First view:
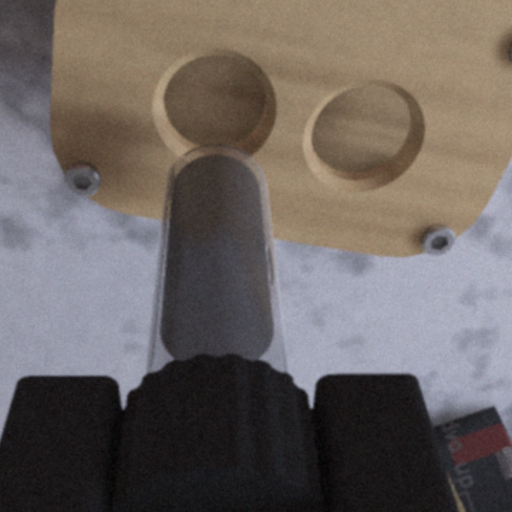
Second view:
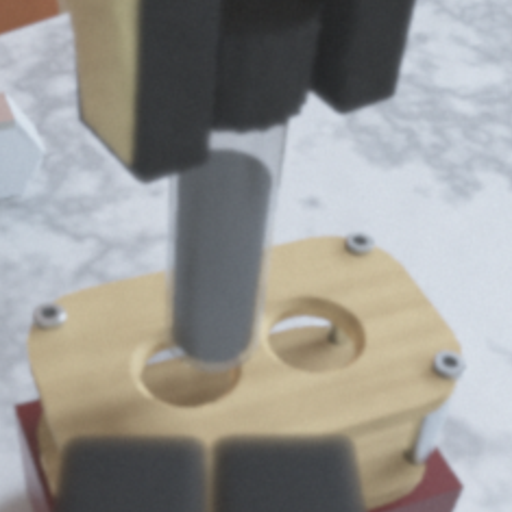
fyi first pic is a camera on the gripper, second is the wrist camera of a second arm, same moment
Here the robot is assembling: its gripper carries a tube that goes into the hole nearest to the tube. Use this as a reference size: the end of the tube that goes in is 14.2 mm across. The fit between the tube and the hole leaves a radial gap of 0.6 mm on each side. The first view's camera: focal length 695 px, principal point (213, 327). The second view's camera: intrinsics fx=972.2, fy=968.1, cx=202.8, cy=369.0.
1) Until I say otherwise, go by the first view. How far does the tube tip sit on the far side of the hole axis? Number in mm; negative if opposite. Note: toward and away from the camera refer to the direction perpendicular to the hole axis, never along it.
6.0
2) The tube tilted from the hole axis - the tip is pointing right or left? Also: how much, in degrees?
0°
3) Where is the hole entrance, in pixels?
(214, 111)
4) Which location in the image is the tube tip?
(215, 188)
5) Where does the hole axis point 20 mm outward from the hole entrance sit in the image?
(215, 179)
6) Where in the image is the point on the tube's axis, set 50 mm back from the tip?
(217, 487)
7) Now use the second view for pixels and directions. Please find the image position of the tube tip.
(211, 340)
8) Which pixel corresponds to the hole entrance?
(186, 366)
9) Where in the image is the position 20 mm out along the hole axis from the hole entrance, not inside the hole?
(191, 275)
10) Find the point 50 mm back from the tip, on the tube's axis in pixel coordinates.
(236, 33)
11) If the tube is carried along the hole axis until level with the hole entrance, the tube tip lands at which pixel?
(207, 390)
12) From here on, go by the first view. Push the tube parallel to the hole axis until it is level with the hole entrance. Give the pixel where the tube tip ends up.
(215, 149)
